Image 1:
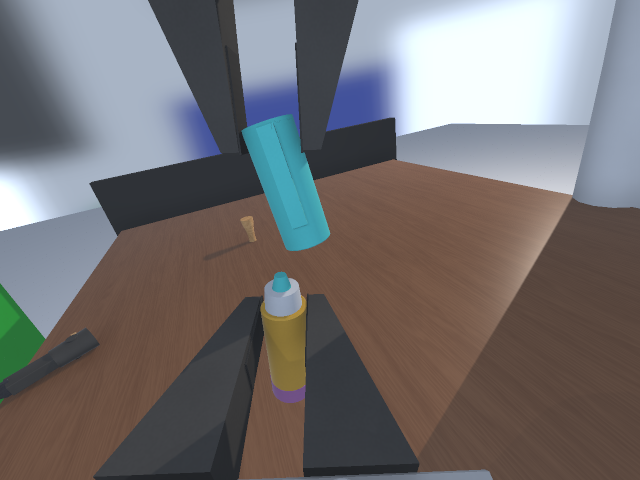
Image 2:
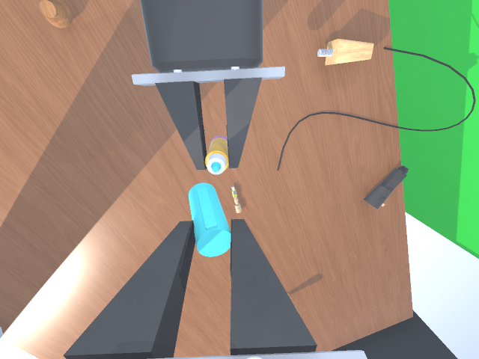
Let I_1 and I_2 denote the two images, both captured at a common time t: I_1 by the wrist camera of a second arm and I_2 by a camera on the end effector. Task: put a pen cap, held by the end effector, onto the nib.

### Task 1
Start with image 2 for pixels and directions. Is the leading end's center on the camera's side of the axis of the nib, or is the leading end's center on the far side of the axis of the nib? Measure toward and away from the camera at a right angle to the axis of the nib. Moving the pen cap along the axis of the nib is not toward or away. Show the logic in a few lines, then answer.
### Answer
Image 2: leading end at [202, 194], nib at [215, 169]
Image 1: leading end at [308, 240], nib at [280, 274]
Let g be the gap along the axis, d the offset away from image 2's camera, and s the offset to the right in image 2
s ≈ -4.6 mm
In image 2 it looks 18.8 mm out along the axis: 0.4 g + 0.91 d + 0.04 s = 18.8
In image 1 it looks 12.3 mm out along the axis: 0.85 g + 0.46 d + 0.25 s = 12.3
Solving: g = 5.9 mm, d = 18.2 mm
So: far side

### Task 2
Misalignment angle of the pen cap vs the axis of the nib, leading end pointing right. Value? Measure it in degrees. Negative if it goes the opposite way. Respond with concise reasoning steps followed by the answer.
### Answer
Leading end at [202, 194]
30 mm back along its center line: [209, 222]
If it were straight, that would be at [195, 220]
The difference has a component of 14.9 px right
At about 1.76 px/mm, that's 14.9 / 1.76 = 8.5 mm
Its rear end leans asin(8.5 / 30) = 16° that way, so its leading end points left
So: -16

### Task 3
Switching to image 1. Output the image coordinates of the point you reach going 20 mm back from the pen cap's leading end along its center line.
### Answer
[291, 193]

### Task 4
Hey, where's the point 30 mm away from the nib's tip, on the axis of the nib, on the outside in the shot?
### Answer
[271, 194]

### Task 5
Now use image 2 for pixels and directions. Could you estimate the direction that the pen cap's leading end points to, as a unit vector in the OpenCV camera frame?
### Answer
[-0.29, -0.49, 0.82]

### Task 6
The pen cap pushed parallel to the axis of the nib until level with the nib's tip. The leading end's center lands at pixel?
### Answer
[203, 190]

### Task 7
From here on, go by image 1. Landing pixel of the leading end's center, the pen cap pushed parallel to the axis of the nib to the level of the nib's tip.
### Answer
[308, 253]
